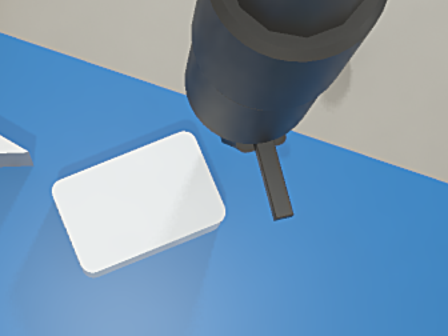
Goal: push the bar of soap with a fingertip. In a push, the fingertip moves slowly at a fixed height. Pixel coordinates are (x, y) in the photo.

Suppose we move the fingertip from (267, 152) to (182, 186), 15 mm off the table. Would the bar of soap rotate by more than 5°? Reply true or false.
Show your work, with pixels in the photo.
In the photo, it goes mostly left.
The center of mass is at (138, 205).
The push's line passes through the center of mass.
Pushing left, through the center of mass, slides it with almost no turn.
Answer: false
